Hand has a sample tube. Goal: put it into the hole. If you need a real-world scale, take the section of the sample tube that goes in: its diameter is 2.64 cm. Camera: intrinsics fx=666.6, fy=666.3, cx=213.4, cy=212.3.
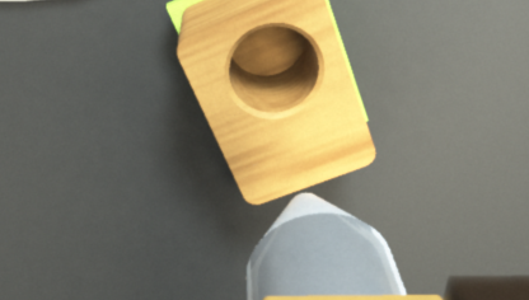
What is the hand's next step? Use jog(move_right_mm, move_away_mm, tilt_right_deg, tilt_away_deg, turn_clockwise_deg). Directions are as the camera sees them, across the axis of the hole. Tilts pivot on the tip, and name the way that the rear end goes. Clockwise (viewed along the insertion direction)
jog(-0.1, 0.0, 1, 0, 0)
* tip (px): (305, 206)
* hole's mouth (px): (274, 72)
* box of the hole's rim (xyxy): [229, 27, 319, 114]
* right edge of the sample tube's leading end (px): (320, 203)
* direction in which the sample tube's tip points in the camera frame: [0.01, -0.53, 0.85]
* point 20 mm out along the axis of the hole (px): (279, 97)
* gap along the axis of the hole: 80.2 mm
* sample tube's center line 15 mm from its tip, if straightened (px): (314, 247)
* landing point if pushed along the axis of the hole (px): (274, 72)
